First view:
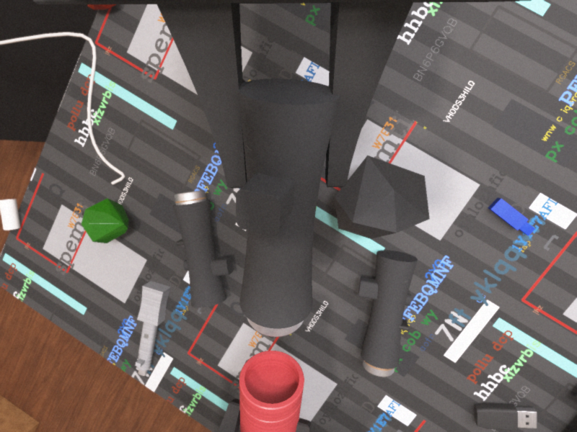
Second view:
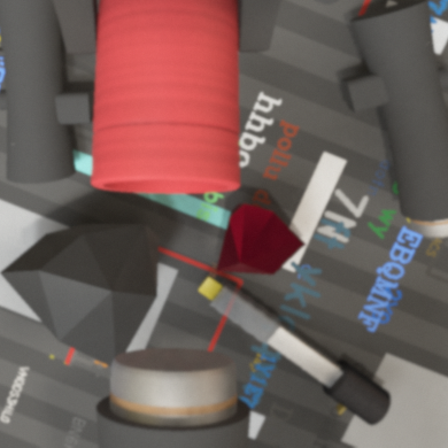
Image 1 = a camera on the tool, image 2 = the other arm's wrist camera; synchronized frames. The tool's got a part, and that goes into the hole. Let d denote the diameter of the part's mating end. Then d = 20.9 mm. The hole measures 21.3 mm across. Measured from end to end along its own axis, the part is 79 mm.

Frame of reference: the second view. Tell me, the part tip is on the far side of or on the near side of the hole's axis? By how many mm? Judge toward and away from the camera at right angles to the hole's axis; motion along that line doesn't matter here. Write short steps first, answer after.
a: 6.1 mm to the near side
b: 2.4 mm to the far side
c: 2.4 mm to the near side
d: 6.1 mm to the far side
The second view: tip at (173, 358), hole at (165, 187)
The first view: tip at (275, 314), hole at (272, 377)
Let g be the gap along the axis, d the offset away from the second view's camera, and s the offset to the right in the second view
s ≈ 1.8 mm
In the second view it looks 28.7 mm out along the axis: 1.0 g + 0.09 d = 28.7
In the first view it looks 20.8 mm out along the axis: 0.55 g + 0.81 d + 0.22 s = 20.8
Solving: g = 28.2 mm, d = 6.1 mm
Answer: d
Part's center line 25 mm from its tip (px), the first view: (278, 260)
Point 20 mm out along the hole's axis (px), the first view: (274, 344)
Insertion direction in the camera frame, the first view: [-0.06, 0.84, 0.54]
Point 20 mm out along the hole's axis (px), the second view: (163, 311)
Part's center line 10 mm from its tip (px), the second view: (173, 423)
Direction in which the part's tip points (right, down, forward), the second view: [0.01, -0.98, 0.22]
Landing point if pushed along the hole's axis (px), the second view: (175, 190)
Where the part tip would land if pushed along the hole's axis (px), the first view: (272, 363)
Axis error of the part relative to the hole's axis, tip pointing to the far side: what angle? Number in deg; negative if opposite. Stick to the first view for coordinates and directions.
-1
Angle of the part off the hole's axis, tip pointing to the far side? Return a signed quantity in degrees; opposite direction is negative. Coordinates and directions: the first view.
-1
